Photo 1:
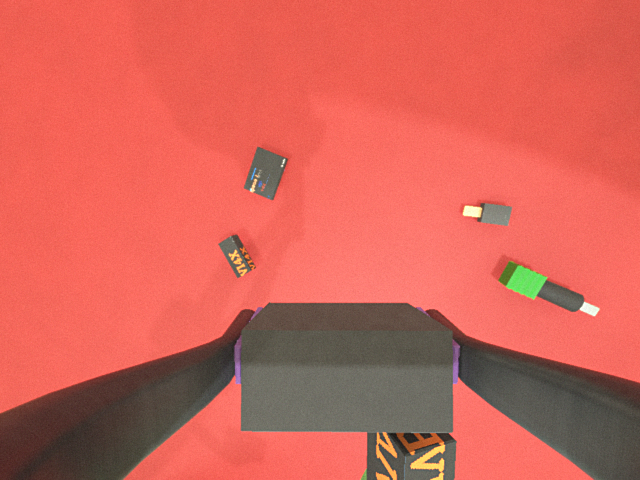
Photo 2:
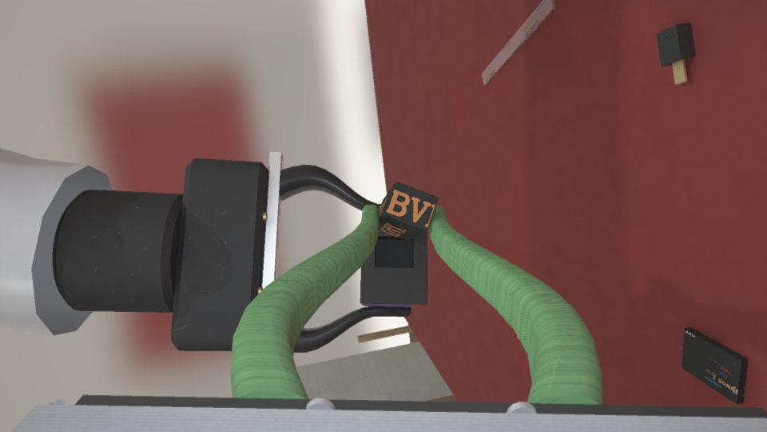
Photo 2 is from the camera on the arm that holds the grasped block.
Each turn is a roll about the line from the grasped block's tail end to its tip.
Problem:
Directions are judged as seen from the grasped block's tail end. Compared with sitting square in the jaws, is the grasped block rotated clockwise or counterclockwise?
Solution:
clockwise
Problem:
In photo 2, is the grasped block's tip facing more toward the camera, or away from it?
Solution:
away
